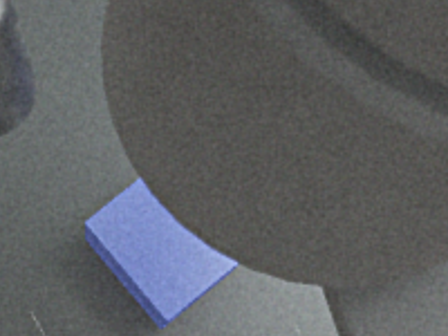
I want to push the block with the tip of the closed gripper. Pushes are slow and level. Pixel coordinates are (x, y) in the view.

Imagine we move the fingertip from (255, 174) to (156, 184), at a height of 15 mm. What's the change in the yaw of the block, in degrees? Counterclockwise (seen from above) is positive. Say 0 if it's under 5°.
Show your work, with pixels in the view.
In the view, it goes mostly left.
The center of mass is at (161, 247).
The push's line passes above the center of mass.
Pushing left, above the center of mass, turns it counterclockwise.
Answer: 22
